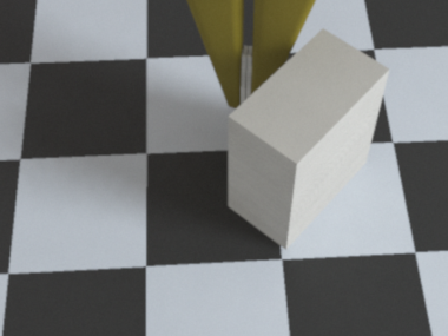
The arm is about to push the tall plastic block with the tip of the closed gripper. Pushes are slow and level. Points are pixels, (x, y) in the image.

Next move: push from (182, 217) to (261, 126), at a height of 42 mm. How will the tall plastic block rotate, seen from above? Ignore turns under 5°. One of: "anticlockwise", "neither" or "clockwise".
clockwise
